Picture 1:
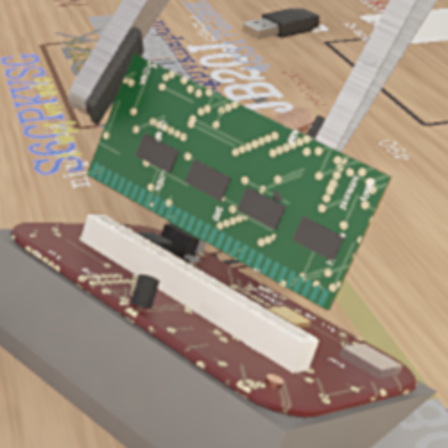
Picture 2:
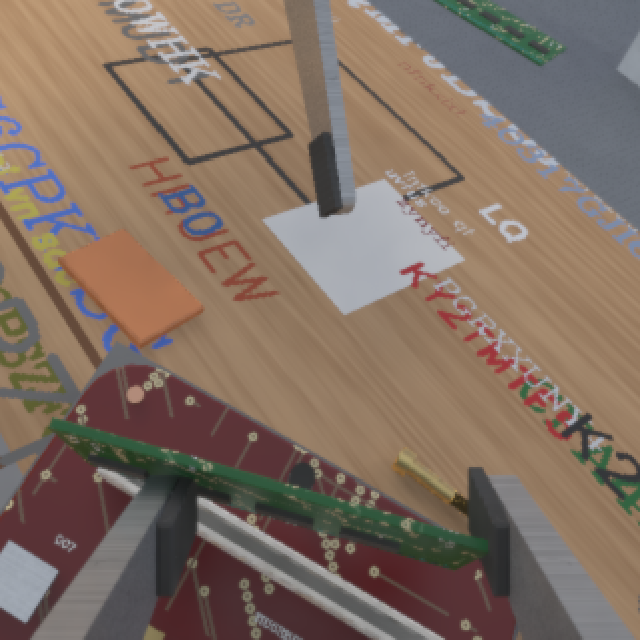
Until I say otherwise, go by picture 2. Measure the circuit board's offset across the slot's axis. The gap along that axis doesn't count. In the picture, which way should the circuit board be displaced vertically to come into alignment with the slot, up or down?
Down
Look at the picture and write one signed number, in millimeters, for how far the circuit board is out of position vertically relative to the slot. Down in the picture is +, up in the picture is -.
-5.7 mm
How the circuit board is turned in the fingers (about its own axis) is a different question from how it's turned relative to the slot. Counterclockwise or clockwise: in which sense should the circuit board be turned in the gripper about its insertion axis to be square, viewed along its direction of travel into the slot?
Counterclockwise
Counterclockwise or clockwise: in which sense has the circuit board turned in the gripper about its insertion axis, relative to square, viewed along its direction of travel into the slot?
Clockwise
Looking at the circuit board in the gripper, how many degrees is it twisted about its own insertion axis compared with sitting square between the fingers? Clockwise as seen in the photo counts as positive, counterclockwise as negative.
15°
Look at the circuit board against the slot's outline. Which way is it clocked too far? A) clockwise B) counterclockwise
B
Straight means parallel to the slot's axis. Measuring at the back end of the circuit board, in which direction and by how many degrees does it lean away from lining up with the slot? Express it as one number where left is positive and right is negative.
+5°
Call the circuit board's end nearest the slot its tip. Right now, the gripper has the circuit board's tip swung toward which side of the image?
Right
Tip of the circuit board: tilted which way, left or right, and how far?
5° to the right
